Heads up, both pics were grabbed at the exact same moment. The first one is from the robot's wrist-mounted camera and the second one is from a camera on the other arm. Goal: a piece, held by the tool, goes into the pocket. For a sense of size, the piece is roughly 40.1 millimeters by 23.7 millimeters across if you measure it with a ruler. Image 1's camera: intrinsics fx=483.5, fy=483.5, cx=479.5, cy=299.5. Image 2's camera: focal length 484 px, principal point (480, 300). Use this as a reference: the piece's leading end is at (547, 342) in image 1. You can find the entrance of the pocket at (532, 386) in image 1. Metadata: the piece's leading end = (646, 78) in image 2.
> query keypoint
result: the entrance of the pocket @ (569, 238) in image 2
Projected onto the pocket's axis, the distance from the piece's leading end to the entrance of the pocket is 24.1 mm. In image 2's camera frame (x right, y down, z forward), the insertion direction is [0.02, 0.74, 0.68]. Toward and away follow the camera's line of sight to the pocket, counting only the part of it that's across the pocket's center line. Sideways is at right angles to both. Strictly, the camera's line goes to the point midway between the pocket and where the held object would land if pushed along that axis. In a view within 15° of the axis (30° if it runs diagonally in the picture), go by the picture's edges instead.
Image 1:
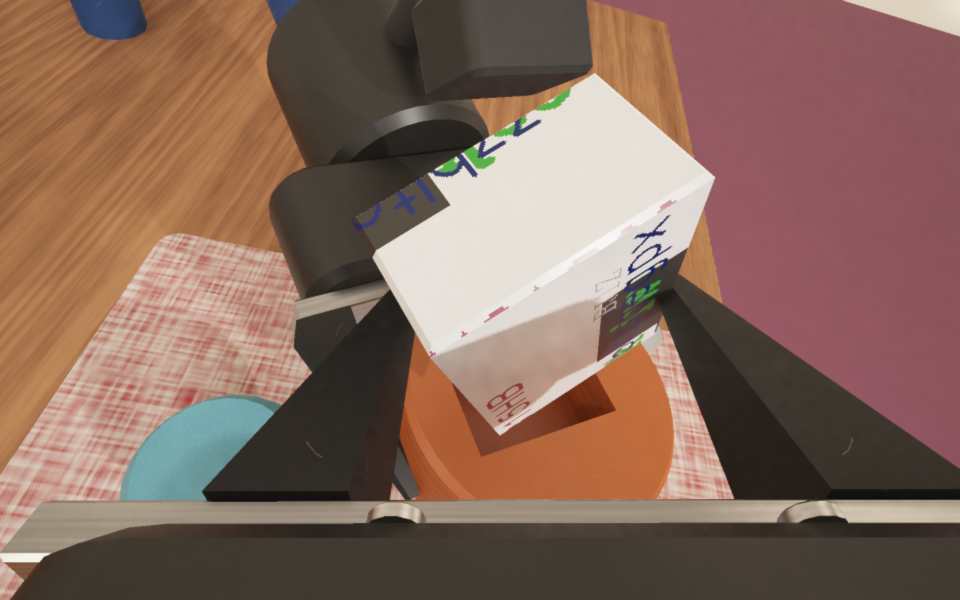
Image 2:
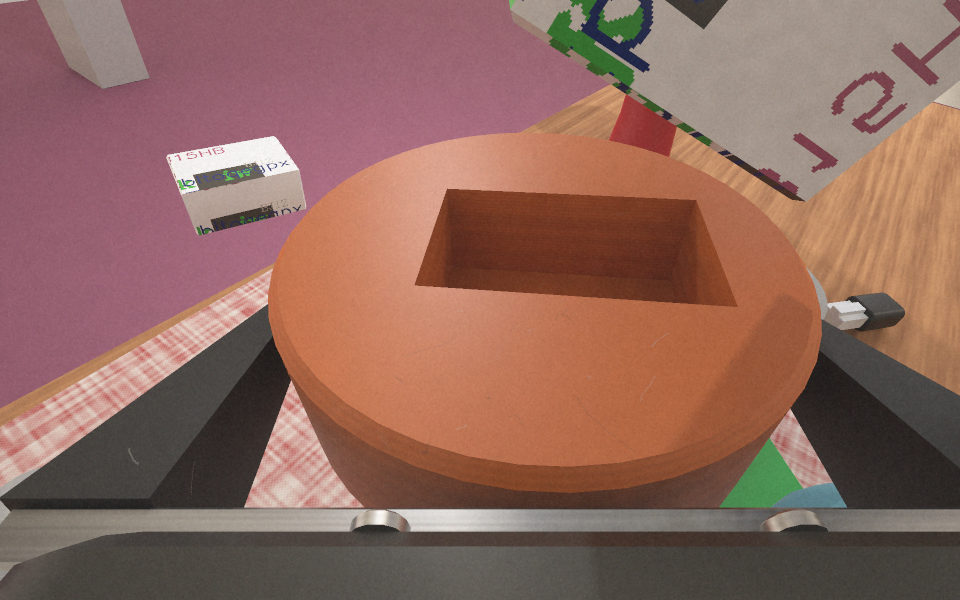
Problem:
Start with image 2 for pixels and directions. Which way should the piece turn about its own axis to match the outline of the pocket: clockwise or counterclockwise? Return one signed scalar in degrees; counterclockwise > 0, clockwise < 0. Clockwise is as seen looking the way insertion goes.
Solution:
-8

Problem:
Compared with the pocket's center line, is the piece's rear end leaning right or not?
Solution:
yes

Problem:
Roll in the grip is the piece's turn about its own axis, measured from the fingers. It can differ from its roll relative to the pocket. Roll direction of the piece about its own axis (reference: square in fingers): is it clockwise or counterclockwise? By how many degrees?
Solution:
counterclockwise, 31 degrees

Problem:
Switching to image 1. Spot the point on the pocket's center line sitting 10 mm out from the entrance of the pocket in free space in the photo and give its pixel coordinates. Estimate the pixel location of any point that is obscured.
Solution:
(547, 368)

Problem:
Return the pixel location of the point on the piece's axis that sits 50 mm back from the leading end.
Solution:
(524, 216)

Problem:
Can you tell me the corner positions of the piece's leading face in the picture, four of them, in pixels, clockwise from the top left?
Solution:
(452, 349), (588, 263), (648, 334), (501, 430)

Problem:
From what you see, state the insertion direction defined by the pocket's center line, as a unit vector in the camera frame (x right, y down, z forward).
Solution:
[-0.30, 0.57, 0.76]

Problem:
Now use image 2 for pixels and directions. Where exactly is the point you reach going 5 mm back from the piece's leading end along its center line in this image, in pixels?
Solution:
(677, 38)

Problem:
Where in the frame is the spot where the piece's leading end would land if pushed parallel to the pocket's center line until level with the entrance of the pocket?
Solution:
(612, 244)

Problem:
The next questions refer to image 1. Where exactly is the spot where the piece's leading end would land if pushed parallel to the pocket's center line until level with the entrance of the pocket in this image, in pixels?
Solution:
(510, 388)

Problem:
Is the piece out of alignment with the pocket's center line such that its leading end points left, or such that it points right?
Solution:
right
